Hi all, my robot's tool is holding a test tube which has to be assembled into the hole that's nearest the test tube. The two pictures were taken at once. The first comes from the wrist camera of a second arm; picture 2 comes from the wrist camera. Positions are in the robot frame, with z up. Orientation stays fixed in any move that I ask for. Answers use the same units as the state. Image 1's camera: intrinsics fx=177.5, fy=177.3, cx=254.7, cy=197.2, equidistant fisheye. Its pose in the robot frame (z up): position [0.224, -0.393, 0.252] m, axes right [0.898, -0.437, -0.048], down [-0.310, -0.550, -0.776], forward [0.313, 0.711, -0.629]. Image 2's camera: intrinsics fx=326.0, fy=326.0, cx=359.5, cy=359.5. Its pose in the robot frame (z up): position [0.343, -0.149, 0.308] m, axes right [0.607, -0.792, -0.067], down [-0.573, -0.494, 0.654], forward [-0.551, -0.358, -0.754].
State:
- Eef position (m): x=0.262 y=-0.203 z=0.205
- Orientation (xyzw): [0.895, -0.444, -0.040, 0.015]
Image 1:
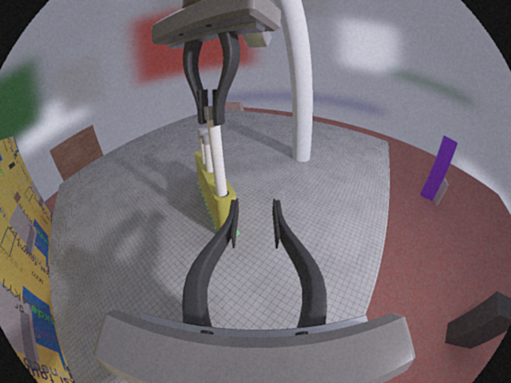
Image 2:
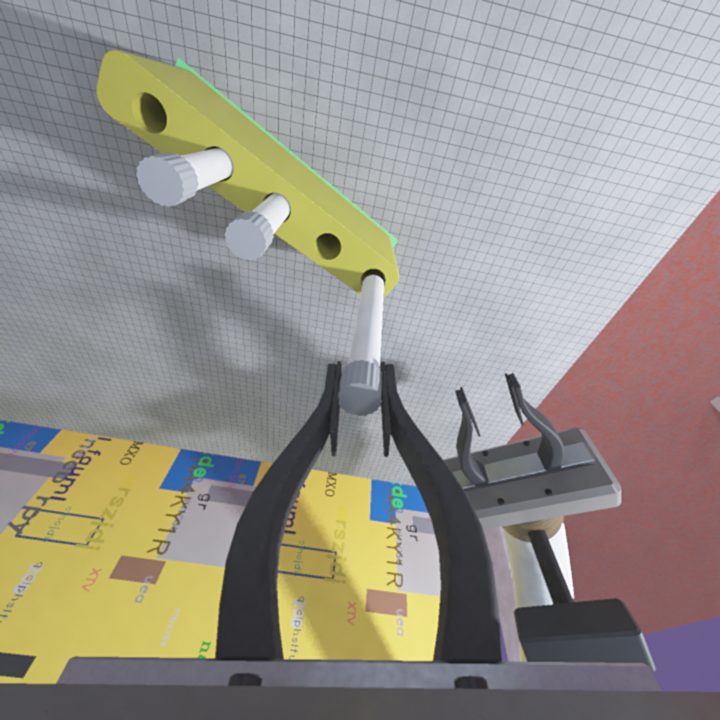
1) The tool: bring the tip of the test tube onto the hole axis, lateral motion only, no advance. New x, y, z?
x=0.264 y=-0.201 z=0.205
